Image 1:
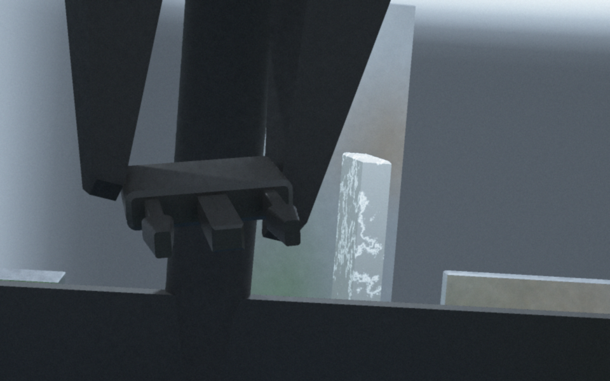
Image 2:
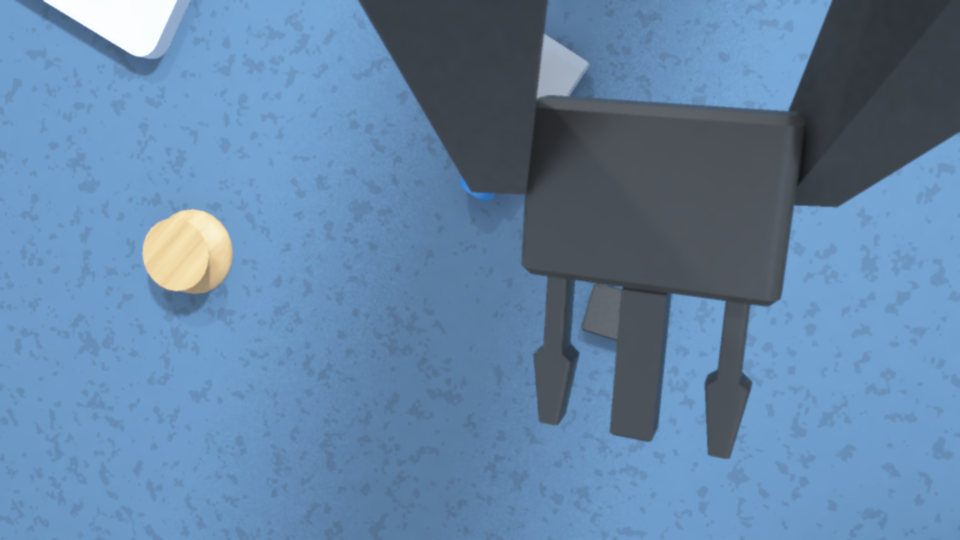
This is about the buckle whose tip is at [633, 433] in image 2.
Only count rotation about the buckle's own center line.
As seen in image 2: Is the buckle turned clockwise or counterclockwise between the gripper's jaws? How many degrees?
clockwise, 19°

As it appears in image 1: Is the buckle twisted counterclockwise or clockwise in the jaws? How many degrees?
counterclockwise, 19°
